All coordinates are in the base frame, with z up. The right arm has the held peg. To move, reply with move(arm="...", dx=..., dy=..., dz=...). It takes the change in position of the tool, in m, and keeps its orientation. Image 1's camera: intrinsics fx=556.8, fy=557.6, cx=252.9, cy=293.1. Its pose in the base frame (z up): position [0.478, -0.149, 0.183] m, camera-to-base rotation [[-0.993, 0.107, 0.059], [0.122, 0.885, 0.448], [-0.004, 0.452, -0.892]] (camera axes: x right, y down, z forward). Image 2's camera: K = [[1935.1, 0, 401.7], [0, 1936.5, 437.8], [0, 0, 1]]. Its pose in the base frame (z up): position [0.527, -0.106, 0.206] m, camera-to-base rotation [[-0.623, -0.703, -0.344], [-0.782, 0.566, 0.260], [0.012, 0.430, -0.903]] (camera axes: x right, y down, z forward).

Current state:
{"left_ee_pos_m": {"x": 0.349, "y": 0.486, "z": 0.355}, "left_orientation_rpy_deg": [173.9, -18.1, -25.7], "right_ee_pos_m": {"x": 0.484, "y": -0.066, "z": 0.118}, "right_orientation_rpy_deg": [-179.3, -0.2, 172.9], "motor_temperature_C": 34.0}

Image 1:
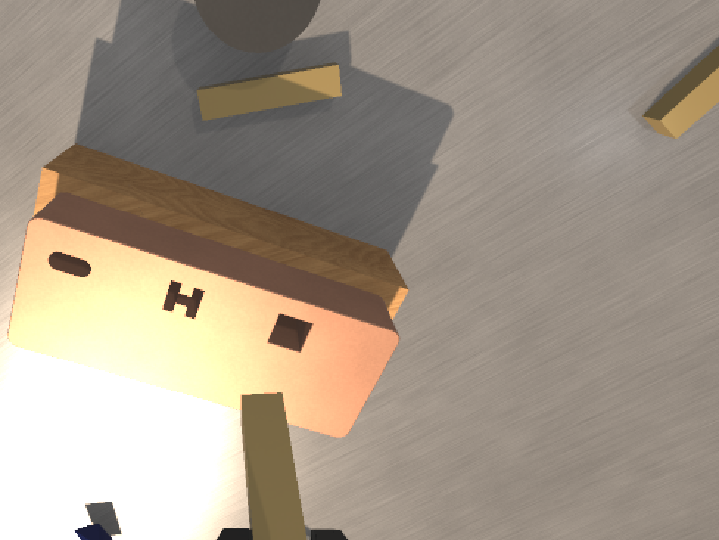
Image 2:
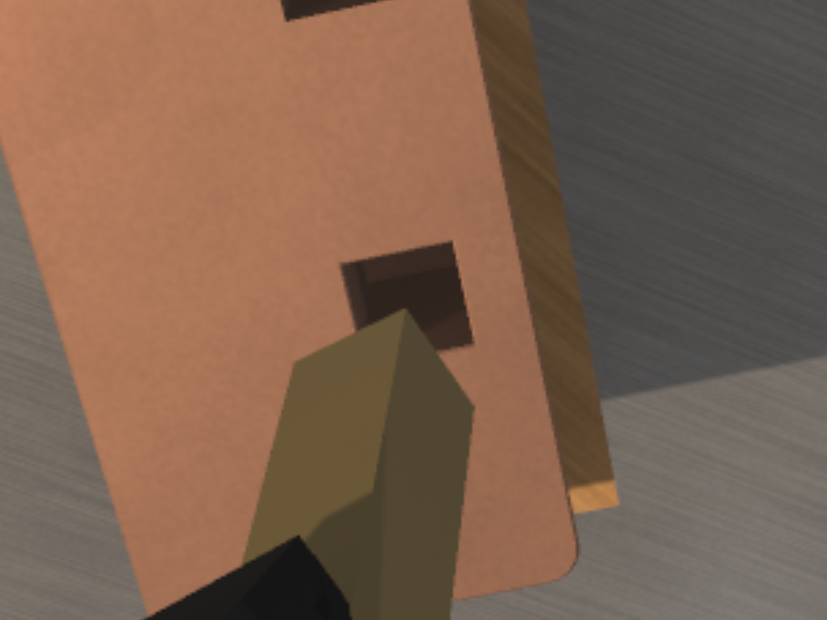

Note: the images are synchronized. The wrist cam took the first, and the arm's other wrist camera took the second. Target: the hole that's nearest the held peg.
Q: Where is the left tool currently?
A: {"x": 0.349, "y": 0.486, "z": 0.355}
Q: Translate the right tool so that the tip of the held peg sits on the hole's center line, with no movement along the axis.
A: move(arm="right", dx=-0.008, dy=0.003, dz=0.000)
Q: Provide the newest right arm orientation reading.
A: [-179.3, -0.2, 172.9]
